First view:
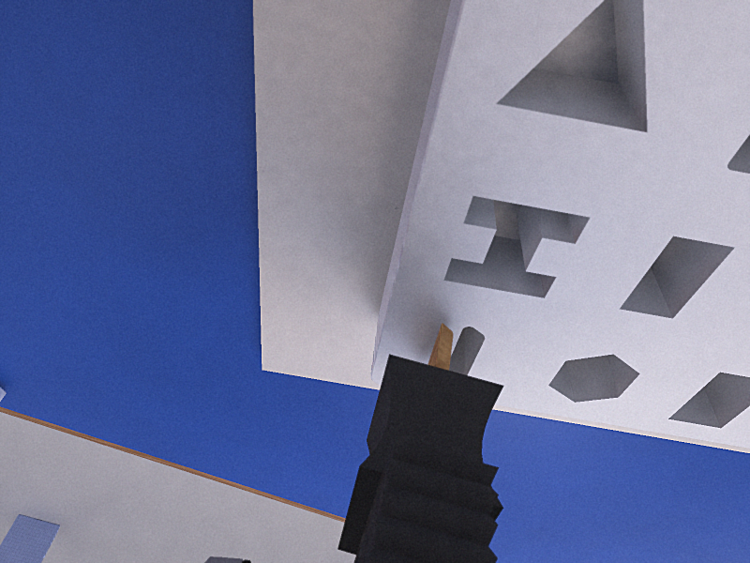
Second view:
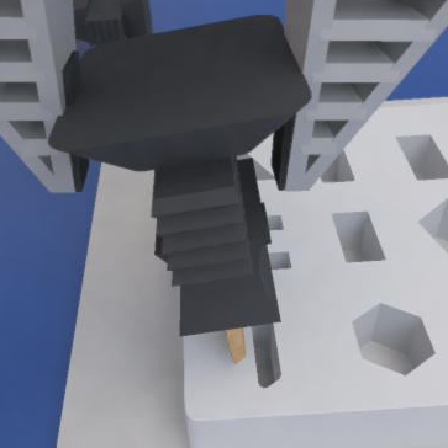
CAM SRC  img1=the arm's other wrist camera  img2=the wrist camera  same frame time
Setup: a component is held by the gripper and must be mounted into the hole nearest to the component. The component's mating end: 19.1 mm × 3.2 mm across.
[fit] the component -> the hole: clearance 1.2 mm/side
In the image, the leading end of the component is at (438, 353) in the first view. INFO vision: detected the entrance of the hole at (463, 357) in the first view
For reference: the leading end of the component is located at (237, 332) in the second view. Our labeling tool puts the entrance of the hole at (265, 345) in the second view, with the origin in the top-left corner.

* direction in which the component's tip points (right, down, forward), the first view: [0.21, -0.58, 0.79]
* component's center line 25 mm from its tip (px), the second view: (220, 257)
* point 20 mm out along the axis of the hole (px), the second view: (267, 295)
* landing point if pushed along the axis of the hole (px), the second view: (237, 337)
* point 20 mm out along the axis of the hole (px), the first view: (465, 435)
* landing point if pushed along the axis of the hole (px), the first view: (438, 345)

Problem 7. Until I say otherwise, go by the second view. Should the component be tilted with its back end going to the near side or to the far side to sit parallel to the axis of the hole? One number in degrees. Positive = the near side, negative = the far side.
+6

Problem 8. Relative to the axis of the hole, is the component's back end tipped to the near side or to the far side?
far side
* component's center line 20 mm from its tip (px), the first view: (427, 425)

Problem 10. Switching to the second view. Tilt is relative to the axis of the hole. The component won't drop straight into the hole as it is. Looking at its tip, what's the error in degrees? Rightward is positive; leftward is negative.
+8°

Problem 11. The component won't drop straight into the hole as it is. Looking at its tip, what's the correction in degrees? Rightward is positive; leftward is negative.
-8°

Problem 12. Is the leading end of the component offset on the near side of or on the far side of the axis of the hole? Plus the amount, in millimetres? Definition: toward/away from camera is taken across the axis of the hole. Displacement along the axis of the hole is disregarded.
far side, 1.9 mm

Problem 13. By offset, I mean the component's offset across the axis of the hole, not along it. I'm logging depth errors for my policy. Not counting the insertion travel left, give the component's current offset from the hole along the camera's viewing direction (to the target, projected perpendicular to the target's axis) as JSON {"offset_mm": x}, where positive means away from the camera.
{"offset_mm": 1.9}

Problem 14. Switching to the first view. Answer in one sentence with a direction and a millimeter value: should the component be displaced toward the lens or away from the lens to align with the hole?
It should be displaced 4.2 mm away from the lens.

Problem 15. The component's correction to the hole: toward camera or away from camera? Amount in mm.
Away from camera, 4.2 mm.
